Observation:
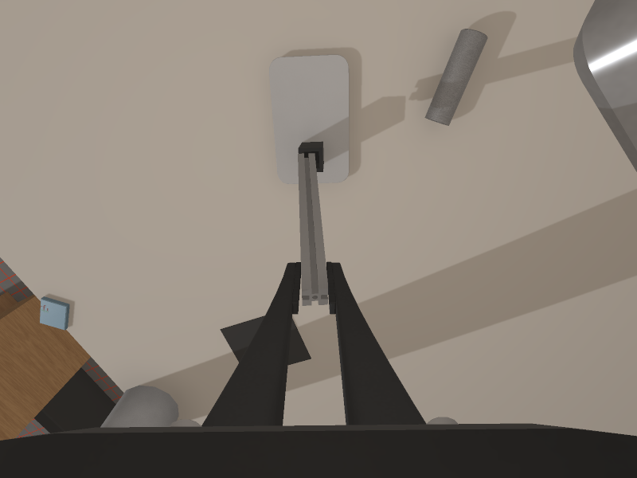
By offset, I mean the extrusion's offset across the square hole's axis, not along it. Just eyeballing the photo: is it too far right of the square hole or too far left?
It's too far left.

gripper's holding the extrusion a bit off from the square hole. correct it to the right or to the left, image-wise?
to the right

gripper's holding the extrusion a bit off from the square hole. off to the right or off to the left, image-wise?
to the left

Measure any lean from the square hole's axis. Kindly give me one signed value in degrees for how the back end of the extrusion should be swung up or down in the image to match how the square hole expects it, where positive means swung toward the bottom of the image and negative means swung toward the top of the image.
-21°

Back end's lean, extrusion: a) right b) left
a

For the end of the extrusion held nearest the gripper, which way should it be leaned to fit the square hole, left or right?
left

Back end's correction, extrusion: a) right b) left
b

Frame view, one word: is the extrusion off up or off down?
up
